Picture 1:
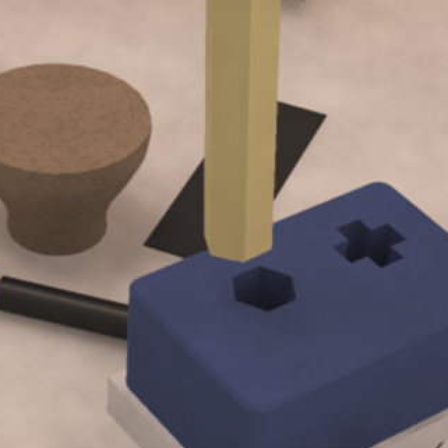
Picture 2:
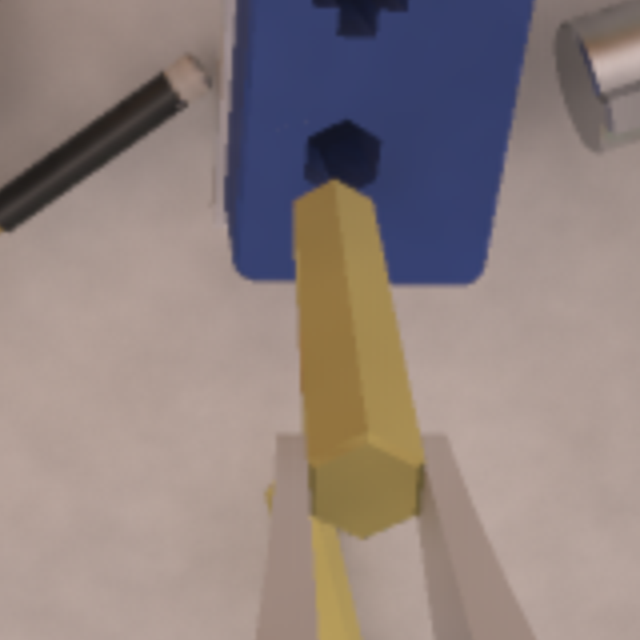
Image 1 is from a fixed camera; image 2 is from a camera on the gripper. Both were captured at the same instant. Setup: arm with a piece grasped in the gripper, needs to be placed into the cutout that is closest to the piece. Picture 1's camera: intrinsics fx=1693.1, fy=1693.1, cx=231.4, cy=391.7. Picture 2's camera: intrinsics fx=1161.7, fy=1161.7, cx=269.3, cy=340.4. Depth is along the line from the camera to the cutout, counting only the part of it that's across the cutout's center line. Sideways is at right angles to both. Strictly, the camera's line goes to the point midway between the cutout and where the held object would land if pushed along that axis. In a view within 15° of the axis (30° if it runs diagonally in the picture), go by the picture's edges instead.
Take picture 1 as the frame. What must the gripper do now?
Swing the piece's tail end 3° right and 4° toward the camera, pivoting on its leading end. Turn it 4° clockwise, as seen from its tail end. Shift the piece 0.009 m right and 0.002 m away from the camera. Then guide it straight in.
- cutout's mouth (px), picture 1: (263,288)
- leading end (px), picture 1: (237,245)
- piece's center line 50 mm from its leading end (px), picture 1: (241,90)
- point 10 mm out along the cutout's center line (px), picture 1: (266,262)
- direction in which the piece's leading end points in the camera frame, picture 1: [-0.02, 0.77, 0.64]
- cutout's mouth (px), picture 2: (342,159)
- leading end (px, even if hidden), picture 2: (332,219)
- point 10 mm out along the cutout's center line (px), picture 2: (348,174)
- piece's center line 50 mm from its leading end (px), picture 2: (344,320)
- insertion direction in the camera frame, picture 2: [-0.10, -0.49, 0.87]
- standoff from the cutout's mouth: 0.017 m
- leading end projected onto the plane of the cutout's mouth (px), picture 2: (322,190)
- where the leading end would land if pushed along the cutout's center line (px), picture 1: (233,290)
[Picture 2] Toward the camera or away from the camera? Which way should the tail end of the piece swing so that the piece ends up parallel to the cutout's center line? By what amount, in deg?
away, 3°
